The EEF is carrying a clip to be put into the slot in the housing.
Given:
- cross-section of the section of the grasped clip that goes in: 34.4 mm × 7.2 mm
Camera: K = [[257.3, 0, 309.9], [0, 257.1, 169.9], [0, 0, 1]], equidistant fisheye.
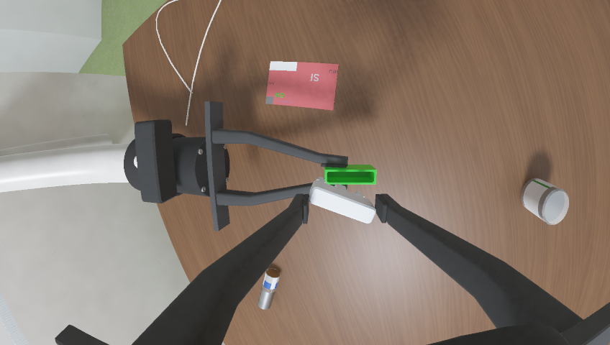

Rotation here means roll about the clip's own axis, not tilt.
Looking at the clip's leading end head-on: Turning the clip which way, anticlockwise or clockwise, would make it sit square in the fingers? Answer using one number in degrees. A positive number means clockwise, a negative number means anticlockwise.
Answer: 21
